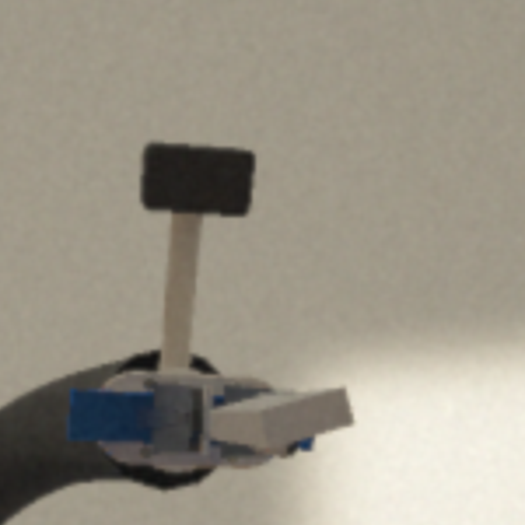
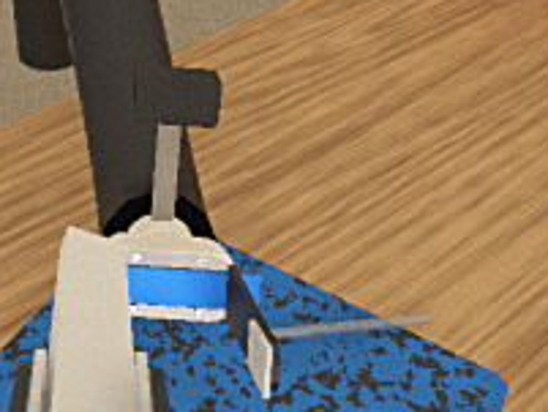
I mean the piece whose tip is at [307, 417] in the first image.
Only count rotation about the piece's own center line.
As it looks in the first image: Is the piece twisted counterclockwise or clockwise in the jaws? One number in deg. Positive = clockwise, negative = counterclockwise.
-18
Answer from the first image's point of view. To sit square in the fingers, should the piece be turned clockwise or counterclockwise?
clockwise
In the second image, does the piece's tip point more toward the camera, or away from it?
away
